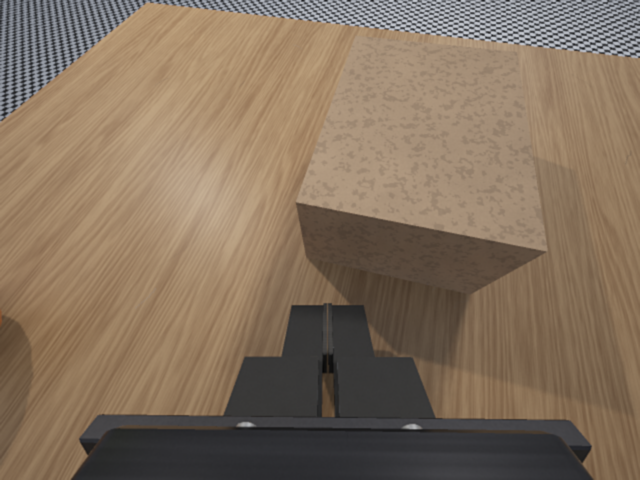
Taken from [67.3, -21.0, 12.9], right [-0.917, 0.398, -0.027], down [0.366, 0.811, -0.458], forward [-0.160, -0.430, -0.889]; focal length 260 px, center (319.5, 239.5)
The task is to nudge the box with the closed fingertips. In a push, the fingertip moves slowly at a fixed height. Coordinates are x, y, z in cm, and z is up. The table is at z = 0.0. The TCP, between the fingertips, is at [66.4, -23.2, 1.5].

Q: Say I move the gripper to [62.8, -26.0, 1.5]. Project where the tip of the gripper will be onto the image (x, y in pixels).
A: [369, 228]

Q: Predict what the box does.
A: It slides along with almost no turn.

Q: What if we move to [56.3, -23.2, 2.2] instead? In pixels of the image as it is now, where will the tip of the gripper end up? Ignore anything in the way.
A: [522, 221]
